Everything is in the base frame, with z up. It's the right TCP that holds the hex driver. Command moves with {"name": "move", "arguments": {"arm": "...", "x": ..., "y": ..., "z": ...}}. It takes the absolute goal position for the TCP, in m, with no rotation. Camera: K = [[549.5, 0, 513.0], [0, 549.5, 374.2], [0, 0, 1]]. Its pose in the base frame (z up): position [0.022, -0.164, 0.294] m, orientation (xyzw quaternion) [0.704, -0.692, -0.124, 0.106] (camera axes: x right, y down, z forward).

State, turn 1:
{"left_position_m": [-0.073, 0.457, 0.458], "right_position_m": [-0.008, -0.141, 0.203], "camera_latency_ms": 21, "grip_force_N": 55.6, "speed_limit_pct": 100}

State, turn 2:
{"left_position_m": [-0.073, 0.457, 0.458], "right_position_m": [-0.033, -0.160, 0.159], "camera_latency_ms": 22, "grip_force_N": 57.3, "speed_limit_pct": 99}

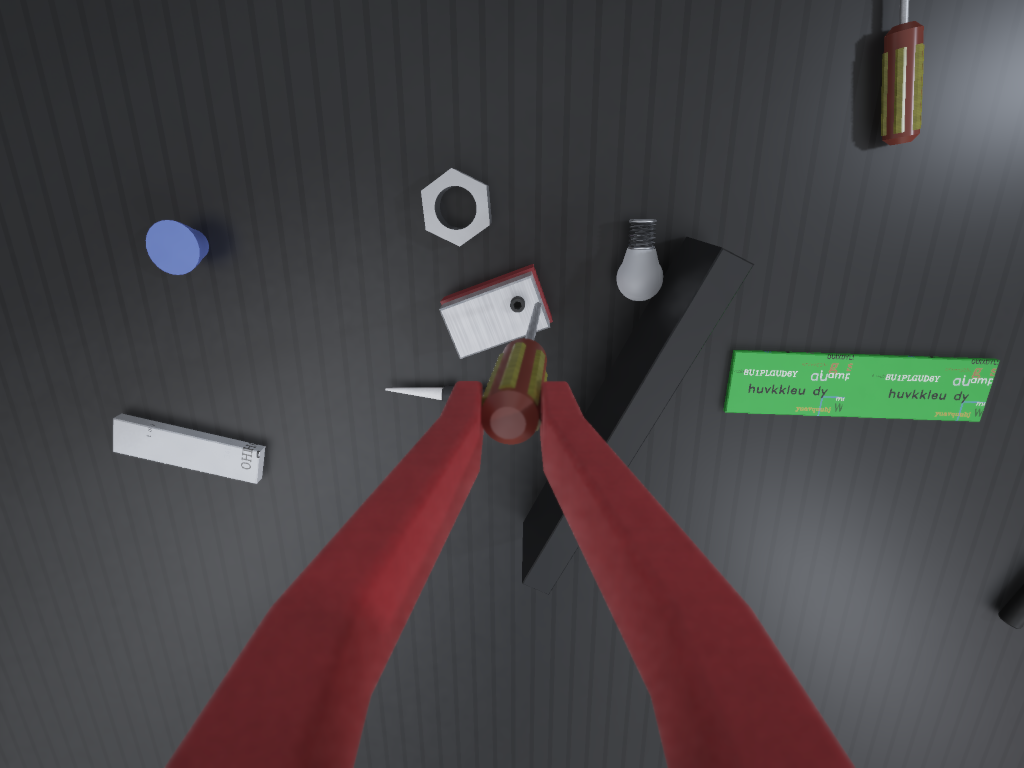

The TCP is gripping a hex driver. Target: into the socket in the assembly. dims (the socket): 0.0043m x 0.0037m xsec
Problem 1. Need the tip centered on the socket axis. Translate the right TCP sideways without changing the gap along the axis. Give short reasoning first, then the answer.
Now at [-0.033, -0.160, 0.159]
Move by [-0.004, 0.010, 0.000]
x: -0.033 - 0.004 = -0.037
y: -0.160 + 0.010 = -0.150
z: 0.159 + 0.000 = 0.159
=> {"name": "move", "arguments": {"arm": "right", "x": -0.037, "y": -0.150, "z": 0.159}}
